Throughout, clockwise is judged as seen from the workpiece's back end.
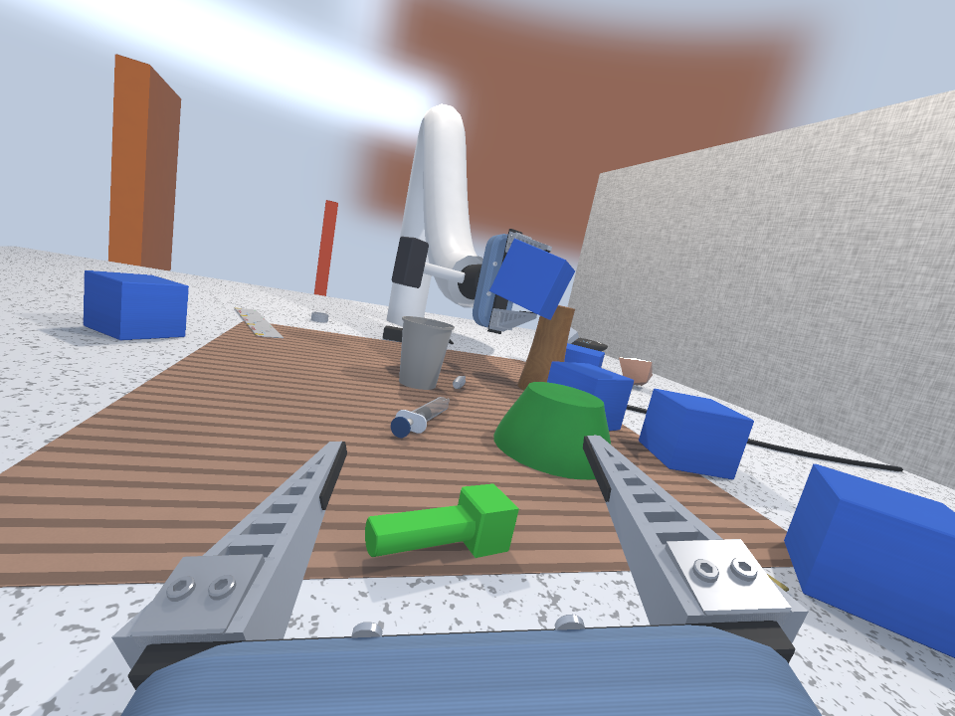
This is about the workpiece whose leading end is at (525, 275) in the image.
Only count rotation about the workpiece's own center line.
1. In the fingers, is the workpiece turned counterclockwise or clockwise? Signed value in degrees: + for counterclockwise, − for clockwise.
15
